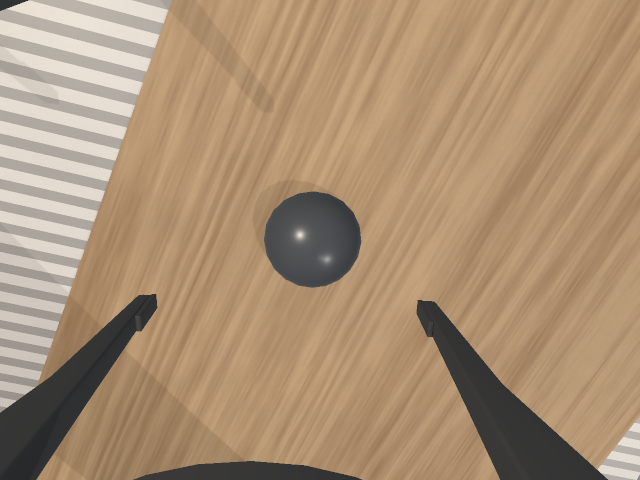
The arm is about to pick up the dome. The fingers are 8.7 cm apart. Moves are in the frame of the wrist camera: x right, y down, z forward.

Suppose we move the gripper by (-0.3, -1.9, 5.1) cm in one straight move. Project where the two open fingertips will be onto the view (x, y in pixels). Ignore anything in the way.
(188, 243) and (386, 248)

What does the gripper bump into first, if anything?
Nothing

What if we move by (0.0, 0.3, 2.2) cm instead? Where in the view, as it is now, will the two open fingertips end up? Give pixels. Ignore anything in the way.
(176, 301) and (404, 306)

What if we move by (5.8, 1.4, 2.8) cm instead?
(330, 328) and (548, 332)

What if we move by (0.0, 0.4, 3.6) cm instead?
(186, 300) and (399, 305)

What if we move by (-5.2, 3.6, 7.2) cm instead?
(100, 356) and (281, 359)

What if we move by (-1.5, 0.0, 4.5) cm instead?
(158, 287) and (362, 292)

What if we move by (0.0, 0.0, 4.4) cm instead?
(192, 287) and (396, 292)

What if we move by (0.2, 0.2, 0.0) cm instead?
(163, 307) and (423, 313)

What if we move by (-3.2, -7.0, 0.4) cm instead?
(67, 95) and (321, 104)
